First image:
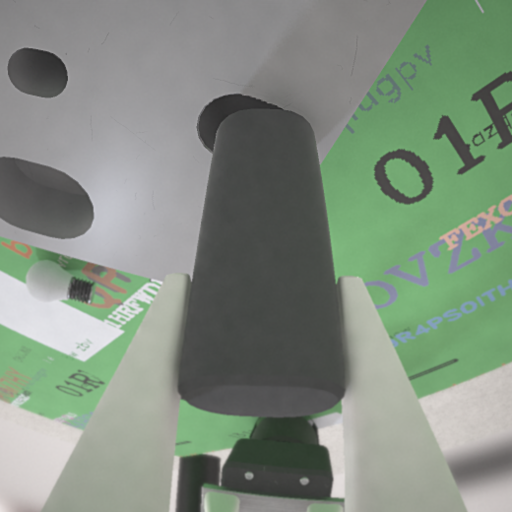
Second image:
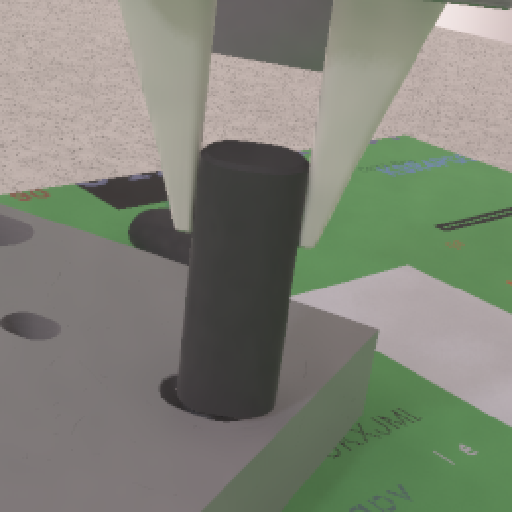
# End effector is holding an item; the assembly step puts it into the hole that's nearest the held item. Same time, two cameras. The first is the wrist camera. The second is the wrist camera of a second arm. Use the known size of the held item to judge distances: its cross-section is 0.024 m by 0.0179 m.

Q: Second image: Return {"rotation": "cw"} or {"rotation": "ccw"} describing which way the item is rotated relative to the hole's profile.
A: {"rotation": "ccw"}
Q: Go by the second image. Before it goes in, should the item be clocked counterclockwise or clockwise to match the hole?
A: clockwise
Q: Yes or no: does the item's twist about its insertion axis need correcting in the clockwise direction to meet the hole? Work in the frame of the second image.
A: Yes
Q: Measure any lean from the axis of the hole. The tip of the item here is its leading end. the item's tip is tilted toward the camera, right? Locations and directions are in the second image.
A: no
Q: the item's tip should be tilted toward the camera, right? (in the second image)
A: yes
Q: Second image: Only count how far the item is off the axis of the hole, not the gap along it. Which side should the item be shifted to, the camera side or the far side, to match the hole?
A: The far side, 1 mm.
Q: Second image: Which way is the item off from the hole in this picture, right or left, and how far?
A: Right, 4 mm
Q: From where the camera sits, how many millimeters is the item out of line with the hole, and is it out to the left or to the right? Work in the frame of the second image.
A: 4 mm, to the right
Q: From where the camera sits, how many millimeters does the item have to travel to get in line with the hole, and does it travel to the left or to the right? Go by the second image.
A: 4 mm, to the left
